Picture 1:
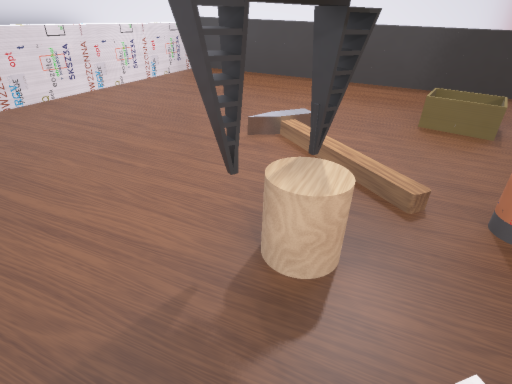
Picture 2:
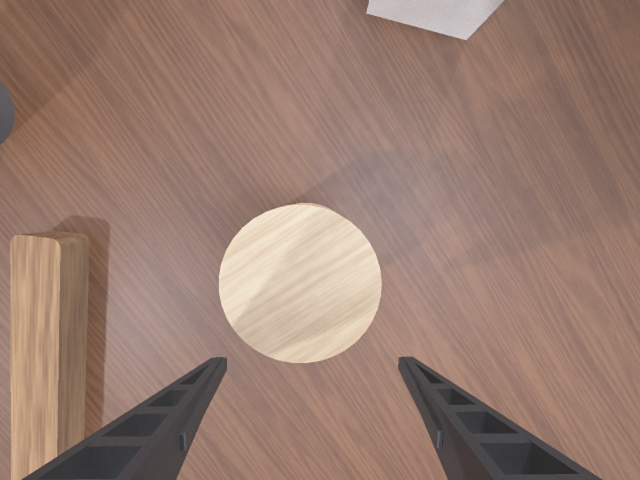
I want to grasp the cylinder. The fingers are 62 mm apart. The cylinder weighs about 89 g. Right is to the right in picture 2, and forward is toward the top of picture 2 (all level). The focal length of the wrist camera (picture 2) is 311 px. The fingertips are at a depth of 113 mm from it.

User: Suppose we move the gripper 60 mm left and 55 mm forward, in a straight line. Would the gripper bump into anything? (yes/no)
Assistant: yes

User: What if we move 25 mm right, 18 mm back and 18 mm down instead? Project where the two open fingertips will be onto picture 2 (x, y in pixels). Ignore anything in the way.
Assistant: (299, 380) and (443, 380)

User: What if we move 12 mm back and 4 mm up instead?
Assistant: (225, 401) and (400, 400)
